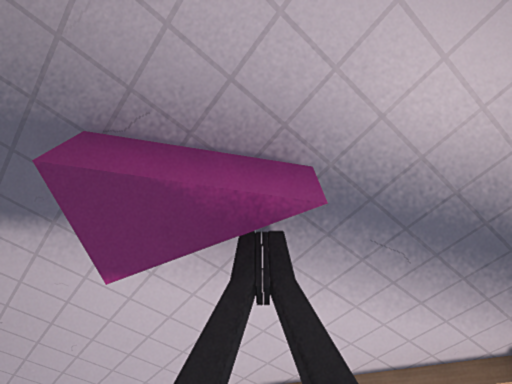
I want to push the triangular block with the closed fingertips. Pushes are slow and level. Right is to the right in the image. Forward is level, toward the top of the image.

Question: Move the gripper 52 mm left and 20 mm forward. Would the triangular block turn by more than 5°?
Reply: Yes
